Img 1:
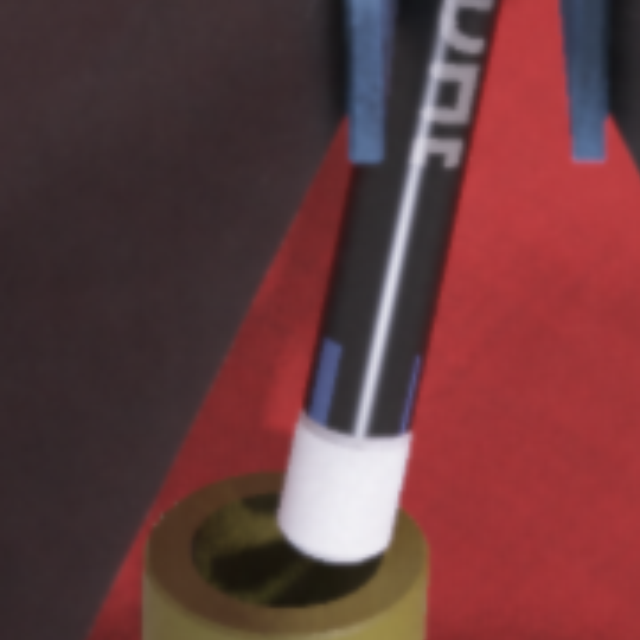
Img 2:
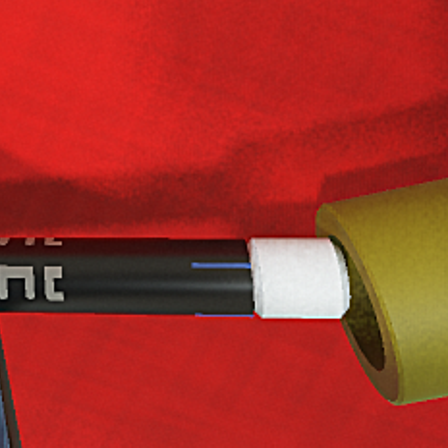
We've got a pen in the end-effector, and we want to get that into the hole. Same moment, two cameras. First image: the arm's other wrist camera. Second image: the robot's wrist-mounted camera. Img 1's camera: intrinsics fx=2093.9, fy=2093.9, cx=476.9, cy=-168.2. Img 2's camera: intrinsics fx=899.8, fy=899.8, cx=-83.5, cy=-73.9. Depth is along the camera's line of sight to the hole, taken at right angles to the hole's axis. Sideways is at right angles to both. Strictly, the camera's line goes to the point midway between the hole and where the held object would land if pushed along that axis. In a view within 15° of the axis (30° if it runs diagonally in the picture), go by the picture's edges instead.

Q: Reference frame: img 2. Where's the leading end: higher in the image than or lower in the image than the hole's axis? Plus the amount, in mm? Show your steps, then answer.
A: Leading end at (342, 277), hole at (353, 301)
Gap along the axis ≈ 0.8 mm
Pushed straight in, it lands at (349, 276)
Its miss has a component of 25.3 px toward the top of the picture
Scale that way ≈ 9.65 px/mm
Offset = 25.3 / 9.65 = 2.6 mm
Answer: 2.6 mm higher
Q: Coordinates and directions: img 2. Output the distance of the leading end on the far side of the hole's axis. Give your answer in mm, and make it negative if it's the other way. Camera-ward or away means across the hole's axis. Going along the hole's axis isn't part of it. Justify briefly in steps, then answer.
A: Img 2: leading end at (342, 277), hole at (353, 301)
Img 1: leading end at (331, 539), hole at (287, 547)
Let g be the gap along the axis, d the offset away from img 2's camera, and s the offset downward in img 2
s ≈ -2.6 mm
In img 2 it looks 0.3 mm out along the axis: 0.97 g + 0.23 d = 0.3
In img 1 it looks 3.4 mm across the axis (right is positive): -0.6 d - 0.8 s = 3.4
Solving: g = 0.8 mm, d = -2.2 mm
Answer: -2.2
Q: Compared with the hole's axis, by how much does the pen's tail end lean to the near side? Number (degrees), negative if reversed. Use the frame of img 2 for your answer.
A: -1
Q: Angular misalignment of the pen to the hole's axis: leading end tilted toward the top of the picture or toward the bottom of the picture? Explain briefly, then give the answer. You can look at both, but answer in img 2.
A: Leading end at (342, 277)
30 mm back along its center line: (80, 275)
If it were straight, that would be at (88, 329)
The difference has a component of 54.6 px toward the top of the picture
At about 9.01 px/mm, that's 54.6 / 9.01 = 6.1 mm
Its tail end leans asin(6.1 / 30) = 12° that way, so its leading end points toward the bottom of the picture
Answer: down
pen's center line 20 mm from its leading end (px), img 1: (382, 296)
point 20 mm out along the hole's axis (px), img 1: (298, 316)
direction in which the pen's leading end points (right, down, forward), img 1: [-0.20, 0.97, 0.12]
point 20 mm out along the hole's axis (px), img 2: (184, 334)
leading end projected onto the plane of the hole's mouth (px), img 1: (330, 549)
